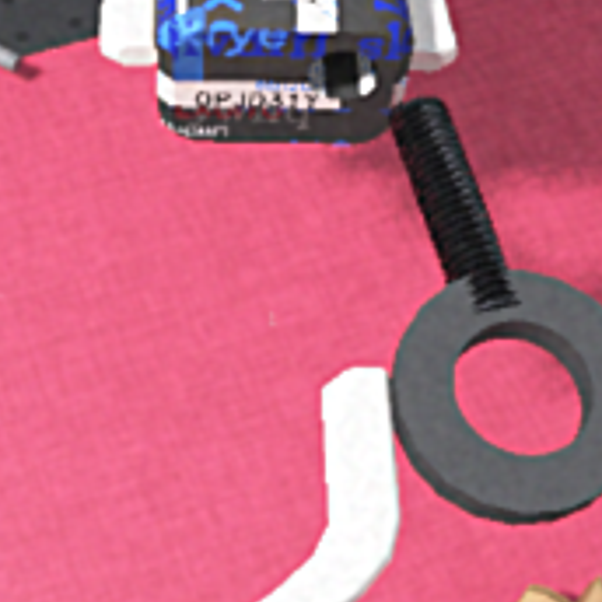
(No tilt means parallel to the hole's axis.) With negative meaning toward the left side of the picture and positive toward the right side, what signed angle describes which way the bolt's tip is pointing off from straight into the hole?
-10.8°
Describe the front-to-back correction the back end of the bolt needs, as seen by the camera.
Leaning toward the camera
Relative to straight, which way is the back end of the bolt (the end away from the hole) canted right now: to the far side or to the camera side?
Far side
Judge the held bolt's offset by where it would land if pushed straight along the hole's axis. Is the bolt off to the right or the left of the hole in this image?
The right
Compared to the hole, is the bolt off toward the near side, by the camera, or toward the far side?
Toward the far side, 6.4 mm.
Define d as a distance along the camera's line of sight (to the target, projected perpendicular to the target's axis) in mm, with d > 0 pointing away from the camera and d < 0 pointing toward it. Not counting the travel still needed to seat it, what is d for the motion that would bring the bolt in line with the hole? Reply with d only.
-6.4
